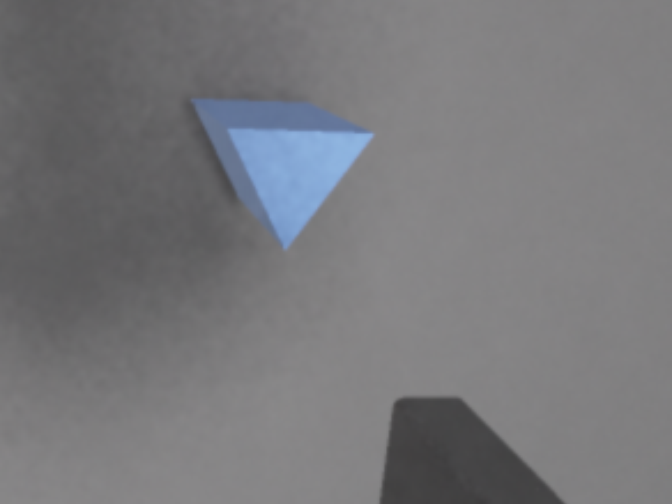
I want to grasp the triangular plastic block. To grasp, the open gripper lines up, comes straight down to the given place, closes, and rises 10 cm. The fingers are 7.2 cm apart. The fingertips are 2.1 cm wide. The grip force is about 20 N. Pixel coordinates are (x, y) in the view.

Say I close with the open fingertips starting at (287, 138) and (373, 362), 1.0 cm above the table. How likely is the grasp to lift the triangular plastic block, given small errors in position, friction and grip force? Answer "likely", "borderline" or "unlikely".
unlikely
